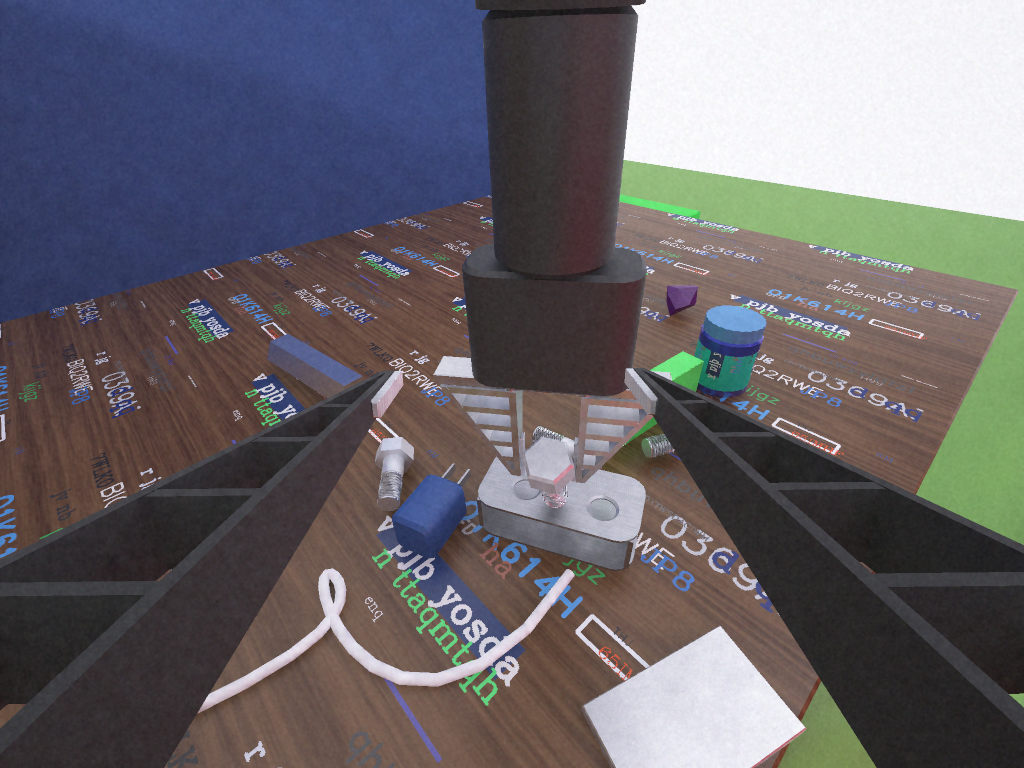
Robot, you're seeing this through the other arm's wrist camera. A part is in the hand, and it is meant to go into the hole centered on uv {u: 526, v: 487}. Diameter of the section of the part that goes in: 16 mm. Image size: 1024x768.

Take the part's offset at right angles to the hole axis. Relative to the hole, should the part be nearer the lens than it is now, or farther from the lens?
Farther
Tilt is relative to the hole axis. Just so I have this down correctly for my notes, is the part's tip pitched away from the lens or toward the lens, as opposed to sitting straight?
Away
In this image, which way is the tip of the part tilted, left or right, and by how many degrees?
Right, 6 degrees
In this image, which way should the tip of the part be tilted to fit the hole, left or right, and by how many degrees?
Left, 6 degrees
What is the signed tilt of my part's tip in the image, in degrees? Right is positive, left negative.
6°
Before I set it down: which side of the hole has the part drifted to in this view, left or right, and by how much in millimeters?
Right, 18 millimeters
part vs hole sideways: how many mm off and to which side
18 mm, right
